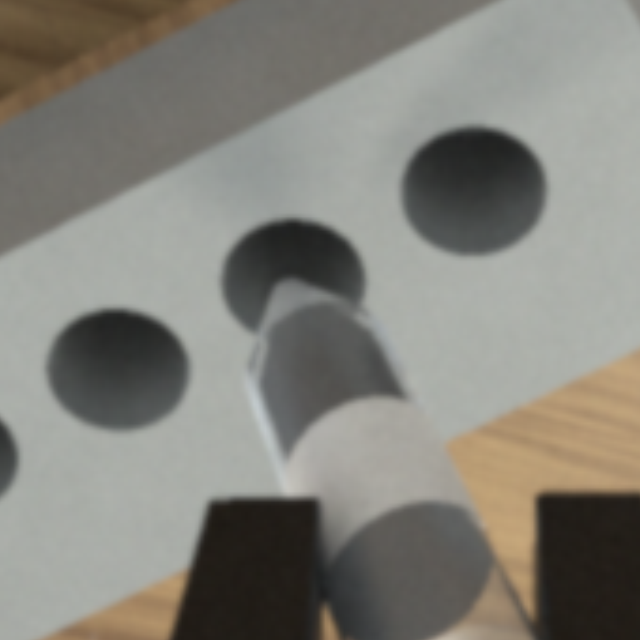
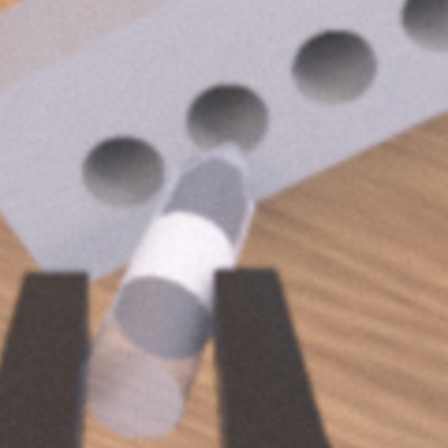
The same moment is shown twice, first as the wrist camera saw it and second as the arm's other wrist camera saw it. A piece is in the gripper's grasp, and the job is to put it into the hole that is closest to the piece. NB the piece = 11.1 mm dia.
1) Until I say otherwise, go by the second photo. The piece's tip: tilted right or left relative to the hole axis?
Right
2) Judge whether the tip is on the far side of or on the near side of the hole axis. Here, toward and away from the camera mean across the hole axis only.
Far side
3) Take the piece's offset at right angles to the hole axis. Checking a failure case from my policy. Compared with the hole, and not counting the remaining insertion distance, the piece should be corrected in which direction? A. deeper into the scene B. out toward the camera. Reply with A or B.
B
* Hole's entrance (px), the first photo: (293, 282)
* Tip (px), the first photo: (288, 294)
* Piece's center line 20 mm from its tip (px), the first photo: (355, 448)
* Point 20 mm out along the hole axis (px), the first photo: (276, 439)
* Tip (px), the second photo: (230, 151)
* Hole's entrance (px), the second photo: (227, 120)
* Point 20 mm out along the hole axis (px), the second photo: (238, 208)
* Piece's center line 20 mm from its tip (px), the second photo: (192, 242)
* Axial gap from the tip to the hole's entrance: 4.6 mm
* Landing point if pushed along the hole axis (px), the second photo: (227, 132)
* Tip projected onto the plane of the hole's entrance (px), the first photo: (292, 262)
